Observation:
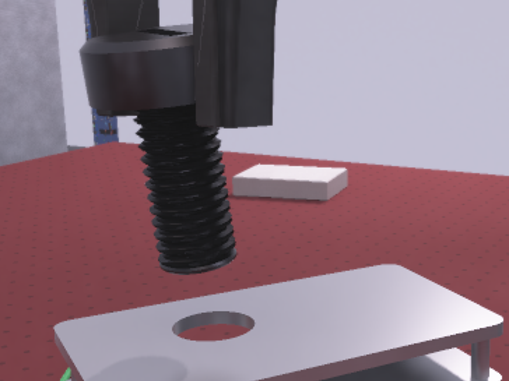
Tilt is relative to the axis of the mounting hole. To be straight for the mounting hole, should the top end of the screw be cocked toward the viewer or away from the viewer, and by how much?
Away from the viewer, 2°
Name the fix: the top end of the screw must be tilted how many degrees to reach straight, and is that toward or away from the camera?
2 degrees away from the camera
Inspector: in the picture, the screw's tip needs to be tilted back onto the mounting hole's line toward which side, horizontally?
Left
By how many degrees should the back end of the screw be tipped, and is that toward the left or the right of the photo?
6°, toward the right.
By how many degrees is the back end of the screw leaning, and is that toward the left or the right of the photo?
6°, toward the left.
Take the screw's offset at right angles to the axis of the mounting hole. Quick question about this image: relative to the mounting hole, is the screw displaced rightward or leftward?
It's displaced leftward.
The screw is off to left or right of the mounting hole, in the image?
Left
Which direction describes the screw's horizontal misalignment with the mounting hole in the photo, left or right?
Left
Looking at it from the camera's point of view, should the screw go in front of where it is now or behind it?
behind
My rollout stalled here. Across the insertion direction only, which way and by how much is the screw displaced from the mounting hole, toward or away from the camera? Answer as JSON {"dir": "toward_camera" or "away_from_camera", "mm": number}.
{"dir": "toward_camera", "mm": 2.0}
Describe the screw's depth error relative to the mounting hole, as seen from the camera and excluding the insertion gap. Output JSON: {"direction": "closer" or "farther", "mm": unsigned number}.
{"direction": "closer", "mm": 2.0}
